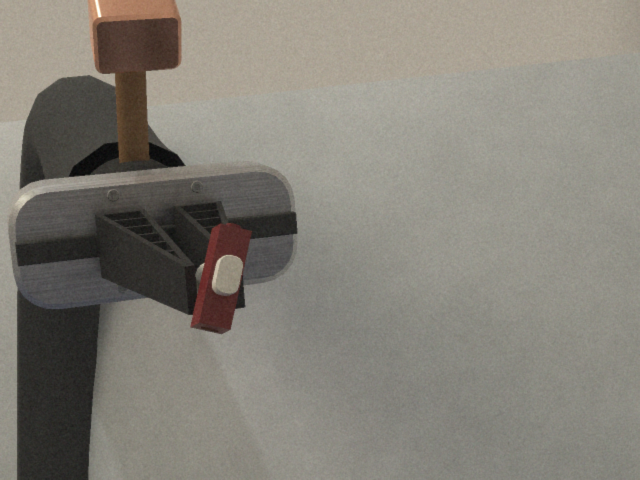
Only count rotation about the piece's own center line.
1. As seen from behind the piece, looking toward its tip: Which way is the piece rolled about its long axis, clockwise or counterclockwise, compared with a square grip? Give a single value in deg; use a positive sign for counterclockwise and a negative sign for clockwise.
20
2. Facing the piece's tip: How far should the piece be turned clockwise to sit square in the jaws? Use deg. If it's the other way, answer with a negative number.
-20
